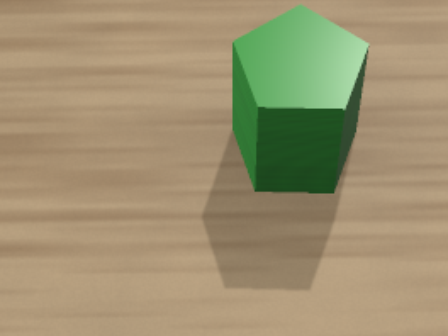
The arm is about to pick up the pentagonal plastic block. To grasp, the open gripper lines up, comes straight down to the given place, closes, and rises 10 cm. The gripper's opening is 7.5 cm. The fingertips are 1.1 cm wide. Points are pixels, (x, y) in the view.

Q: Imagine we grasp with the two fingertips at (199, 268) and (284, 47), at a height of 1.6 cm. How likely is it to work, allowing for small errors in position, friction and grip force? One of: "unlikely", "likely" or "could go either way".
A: could go either way
